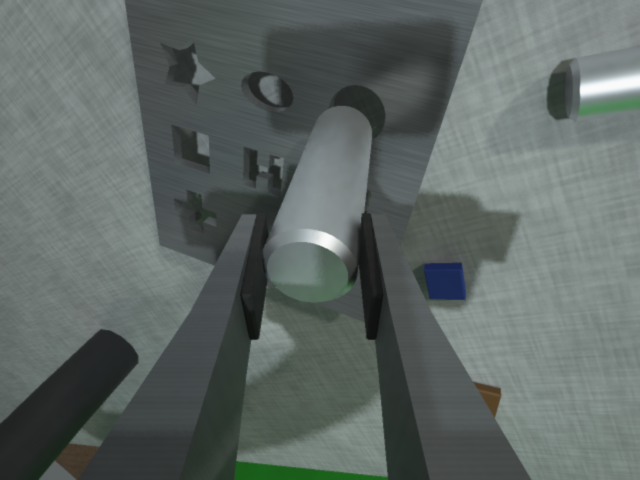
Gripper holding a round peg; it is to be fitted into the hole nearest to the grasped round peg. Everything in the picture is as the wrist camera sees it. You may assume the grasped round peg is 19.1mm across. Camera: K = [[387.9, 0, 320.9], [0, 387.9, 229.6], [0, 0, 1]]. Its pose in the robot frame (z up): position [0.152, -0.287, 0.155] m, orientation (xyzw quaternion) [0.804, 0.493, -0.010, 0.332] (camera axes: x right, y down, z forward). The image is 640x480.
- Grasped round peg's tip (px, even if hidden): [343, 132]

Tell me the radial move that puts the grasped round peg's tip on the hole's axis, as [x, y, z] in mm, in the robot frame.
[-1.6, 3.0, 0.0]

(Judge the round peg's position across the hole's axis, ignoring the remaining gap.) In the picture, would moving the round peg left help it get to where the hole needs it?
No

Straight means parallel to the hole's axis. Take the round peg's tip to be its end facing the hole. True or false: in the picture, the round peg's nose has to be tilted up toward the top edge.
False

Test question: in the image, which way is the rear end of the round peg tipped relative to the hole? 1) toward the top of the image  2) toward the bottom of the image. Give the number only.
2

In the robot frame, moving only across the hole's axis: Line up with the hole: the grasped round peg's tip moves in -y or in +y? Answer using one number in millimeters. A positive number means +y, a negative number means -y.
+3.0
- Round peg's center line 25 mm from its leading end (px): [333, 169]

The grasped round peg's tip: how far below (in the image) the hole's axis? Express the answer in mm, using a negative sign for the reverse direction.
+3.0

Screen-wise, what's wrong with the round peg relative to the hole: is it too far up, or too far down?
It's too far down on the screen.

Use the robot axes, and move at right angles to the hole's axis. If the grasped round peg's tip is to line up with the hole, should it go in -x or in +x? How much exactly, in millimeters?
1.6 mm -x
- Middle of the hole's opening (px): [356, 115]
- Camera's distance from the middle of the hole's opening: 13.9 cm

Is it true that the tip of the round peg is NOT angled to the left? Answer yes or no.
no

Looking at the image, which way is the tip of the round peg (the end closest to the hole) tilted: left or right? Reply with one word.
left
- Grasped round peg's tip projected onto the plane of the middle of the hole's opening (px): [351, 123]
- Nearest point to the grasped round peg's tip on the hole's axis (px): [348, 124]
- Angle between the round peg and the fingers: 8.9 degrees

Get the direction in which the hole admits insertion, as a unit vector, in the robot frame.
[0.00, 0.00, -1.00]
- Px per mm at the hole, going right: 2.8
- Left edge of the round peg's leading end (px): [319, 131]
